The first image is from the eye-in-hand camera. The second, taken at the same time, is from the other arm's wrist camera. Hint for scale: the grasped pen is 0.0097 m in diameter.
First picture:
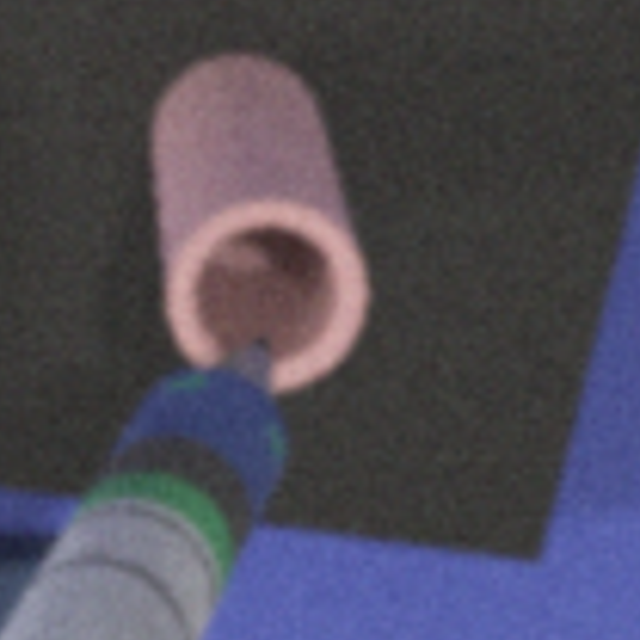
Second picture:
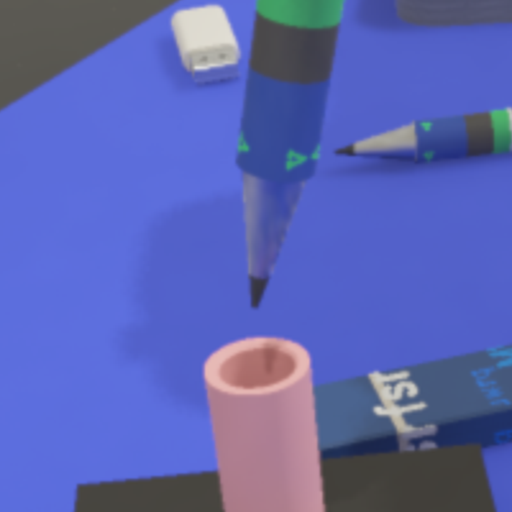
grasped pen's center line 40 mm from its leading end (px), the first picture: (138, 572)
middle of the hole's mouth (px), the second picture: (256, 365)
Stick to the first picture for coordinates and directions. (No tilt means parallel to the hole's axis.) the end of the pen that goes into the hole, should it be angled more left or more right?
left
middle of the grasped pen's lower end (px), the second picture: (254, 306)
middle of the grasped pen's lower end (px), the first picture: (264, 342)
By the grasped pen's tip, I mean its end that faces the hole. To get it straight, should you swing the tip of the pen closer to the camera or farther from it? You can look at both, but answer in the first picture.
closer
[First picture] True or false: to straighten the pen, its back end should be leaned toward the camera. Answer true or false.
false
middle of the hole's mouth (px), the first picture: (267, 297)
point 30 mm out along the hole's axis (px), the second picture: (230, 148)
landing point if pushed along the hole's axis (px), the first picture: (256, 301)
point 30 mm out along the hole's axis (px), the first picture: (297, 455)
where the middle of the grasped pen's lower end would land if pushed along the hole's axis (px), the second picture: (261, 363)
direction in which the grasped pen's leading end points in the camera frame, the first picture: [0.24, -0.49, 0.84]
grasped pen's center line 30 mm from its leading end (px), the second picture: (289, 73)
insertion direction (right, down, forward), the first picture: [0.00, -0.51, 0.86]
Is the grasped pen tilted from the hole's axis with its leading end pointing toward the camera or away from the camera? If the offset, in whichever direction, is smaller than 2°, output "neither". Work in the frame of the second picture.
neither
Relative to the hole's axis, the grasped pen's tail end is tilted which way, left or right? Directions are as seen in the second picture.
right
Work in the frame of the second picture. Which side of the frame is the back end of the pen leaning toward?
Right
